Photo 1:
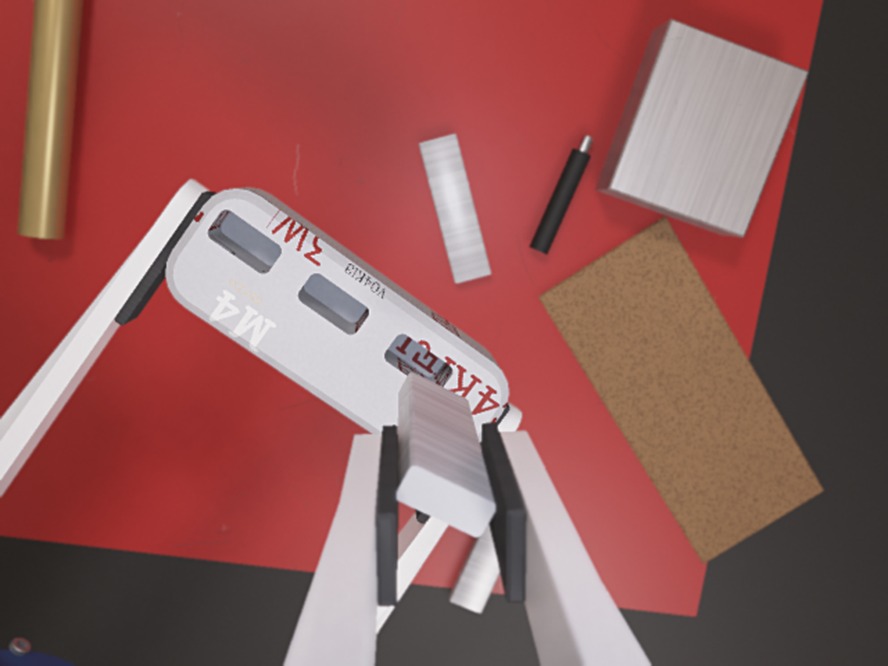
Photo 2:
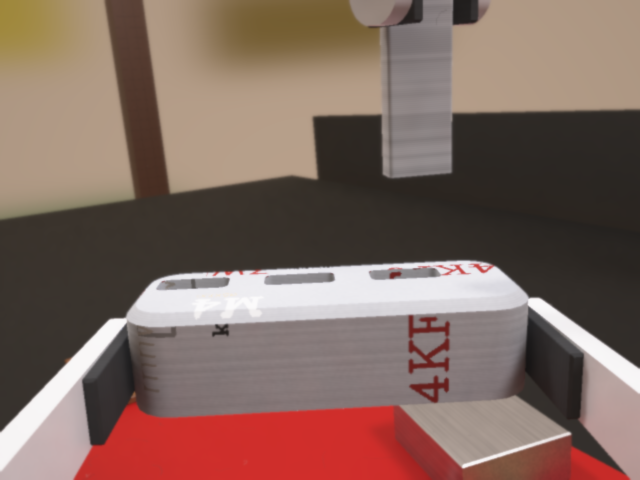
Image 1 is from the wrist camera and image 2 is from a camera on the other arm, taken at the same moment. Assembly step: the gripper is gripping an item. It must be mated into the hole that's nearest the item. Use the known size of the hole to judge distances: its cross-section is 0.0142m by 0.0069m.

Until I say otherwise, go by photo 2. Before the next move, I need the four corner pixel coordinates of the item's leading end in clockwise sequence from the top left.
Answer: [382, 173], [442, 168], [452, 172], [390, 178]
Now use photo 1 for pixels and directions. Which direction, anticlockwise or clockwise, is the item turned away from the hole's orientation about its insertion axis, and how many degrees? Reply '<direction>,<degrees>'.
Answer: anticlockwise,8.7
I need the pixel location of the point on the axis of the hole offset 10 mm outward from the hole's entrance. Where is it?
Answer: [421, 375]
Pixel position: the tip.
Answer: [433, 398]
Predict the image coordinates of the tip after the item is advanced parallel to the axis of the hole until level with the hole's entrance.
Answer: [426, 372]
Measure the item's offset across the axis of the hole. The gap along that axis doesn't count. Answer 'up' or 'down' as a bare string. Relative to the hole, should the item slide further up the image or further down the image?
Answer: up
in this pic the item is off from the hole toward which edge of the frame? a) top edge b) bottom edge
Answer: b
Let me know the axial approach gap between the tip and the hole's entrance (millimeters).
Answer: 20.3
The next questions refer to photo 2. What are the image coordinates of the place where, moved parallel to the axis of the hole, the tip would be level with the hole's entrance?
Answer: [416, 273]
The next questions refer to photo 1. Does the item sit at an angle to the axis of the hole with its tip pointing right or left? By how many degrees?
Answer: 2.1° right
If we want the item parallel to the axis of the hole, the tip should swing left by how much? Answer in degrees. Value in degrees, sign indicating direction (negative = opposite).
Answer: 2.1
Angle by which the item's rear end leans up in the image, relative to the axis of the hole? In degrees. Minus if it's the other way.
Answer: -1.3
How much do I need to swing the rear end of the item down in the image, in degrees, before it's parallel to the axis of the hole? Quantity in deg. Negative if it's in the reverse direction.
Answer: -1.3
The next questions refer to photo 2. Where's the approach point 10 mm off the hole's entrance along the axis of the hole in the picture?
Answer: [404, 225]
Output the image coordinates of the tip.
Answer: [416, 173]
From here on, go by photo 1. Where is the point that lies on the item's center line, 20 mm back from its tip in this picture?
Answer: [438, 433]
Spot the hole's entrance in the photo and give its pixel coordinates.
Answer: [418, 363]
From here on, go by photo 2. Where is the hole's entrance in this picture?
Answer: [404, 273]
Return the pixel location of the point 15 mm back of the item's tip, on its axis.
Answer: [416, 93]
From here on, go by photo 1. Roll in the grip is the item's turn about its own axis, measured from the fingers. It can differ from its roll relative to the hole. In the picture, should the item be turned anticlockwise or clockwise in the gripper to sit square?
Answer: anticlockwise
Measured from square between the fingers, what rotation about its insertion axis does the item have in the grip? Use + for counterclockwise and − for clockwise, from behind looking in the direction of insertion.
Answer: -28.3°
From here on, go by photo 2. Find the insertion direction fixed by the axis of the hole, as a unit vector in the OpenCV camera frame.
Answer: [0.04, 0.97, 0.24]
